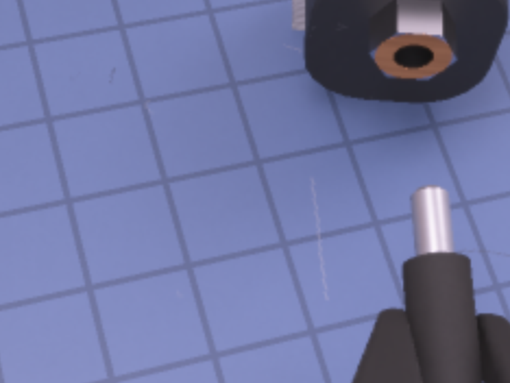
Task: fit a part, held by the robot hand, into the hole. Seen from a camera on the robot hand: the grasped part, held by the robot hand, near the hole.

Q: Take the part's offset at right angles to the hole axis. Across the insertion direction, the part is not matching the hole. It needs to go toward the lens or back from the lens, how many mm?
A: Toward the lens, 1.5 mm.

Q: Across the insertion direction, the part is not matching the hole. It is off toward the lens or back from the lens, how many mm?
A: Back from the lens, 1.5 mm.

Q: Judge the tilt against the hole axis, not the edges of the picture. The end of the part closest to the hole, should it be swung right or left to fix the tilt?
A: It should be swung right.

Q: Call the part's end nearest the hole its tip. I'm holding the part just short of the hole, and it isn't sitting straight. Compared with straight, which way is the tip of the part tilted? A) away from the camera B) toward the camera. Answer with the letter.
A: B

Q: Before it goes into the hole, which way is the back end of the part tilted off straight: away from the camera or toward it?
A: The back end is tilted 6.5° away from the camera.

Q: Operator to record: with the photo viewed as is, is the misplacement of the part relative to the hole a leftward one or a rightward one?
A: Rightward
